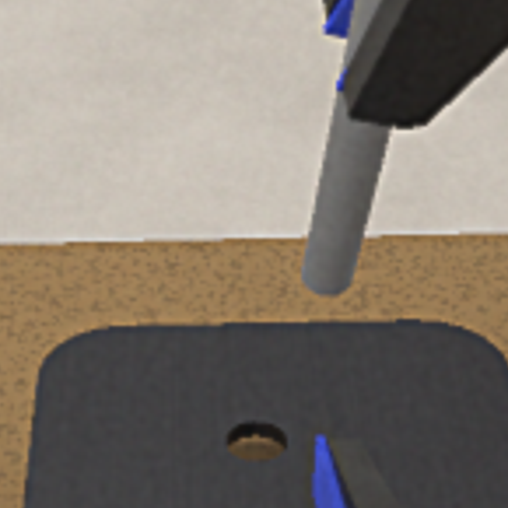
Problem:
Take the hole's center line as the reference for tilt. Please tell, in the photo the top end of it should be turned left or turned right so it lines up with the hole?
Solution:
left

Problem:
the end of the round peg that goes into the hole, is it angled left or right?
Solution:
left

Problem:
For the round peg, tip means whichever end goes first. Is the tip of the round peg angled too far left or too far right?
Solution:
Too far left

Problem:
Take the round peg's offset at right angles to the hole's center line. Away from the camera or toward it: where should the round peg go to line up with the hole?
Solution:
Toward it

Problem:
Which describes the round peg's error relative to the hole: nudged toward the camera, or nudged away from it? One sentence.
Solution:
It's nudged away from the camera.

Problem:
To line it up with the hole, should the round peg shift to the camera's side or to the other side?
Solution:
the camera's side

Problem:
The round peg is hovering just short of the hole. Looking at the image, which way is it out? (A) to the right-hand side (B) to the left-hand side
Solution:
A

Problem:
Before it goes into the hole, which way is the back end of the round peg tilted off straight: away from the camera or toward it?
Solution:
The back end is tilted 21.4° toward the camera.
